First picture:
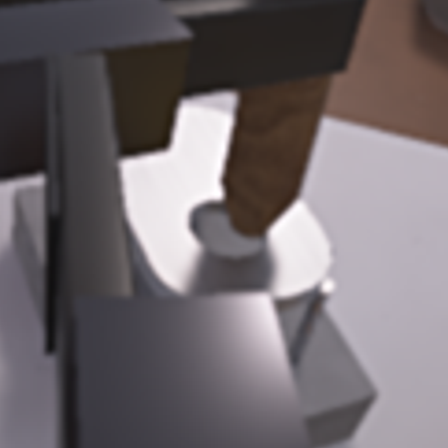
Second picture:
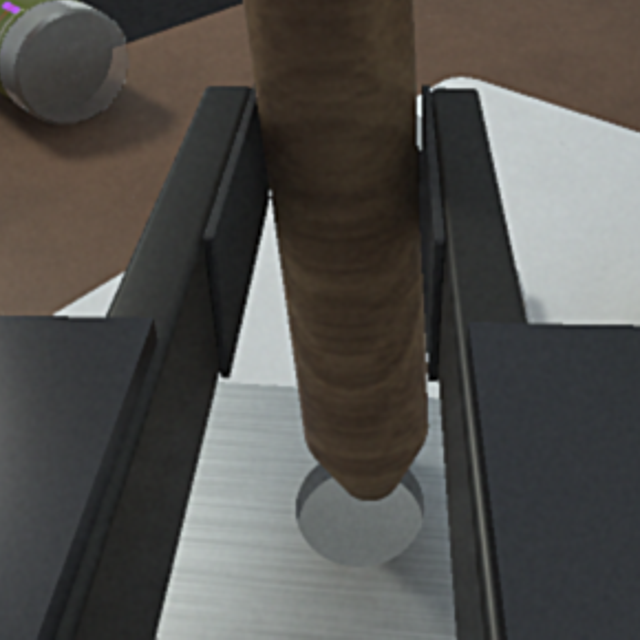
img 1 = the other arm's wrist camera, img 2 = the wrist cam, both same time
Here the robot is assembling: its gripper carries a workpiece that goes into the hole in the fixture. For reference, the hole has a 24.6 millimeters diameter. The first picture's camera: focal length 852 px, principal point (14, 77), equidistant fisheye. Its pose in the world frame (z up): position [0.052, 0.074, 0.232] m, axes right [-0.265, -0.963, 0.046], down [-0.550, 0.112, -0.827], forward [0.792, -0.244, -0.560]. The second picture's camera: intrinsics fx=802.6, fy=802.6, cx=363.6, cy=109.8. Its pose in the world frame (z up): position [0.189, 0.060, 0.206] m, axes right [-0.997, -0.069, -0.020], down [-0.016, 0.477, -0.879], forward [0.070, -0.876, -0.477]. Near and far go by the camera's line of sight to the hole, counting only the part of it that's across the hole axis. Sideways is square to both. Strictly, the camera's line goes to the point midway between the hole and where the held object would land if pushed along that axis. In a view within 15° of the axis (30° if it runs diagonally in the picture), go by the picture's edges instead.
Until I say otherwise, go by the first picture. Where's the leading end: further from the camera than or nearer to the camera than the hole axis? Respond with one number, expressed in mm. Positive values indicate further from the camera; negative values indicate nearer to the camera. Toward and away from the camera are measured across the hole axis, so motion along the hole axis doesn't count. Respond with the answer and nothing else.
3

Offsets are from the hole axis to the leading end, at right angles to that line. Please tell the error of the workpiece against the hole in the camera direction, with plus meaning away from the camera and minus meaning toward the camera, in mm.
+3 mm

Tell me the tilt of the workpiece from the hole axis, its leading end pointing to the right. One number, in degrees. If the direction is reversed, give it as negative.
1

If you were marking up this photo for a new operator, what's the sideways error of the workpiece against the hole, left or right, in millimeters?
Right, 6 mm

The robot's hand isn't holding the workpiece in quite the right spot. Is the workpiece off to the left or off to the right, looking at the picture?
It's off to the right.

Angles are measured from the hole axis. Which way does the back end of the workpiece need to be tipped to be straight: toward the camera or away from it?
The back end needs to be tipped toward the camera.
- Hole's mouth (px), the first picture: (227, 225)
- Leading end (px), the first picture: (249, 224)
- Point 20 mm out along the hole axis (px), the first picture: (242, 173)
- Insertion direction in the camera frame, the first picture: [-0.05, 0.83, 0.56]
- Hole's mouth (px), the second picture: (359, 504)
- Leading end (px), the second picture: (370, 474)
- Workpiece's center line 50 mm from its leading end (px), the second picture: (353, 275)
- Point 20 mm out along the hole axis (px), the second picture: (357, 431)
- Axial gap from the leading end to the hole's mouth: 0 mm
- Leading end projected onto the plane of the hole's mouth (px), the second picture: (370, 475)
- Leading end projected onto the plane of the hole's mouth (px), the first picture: (249, 225)

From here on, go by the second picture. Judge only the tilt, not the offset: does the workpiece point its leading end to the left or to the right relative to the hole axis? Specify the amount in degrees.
Right, 2°

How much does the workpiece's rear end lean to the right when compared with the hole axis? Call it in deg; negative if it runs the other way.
-2
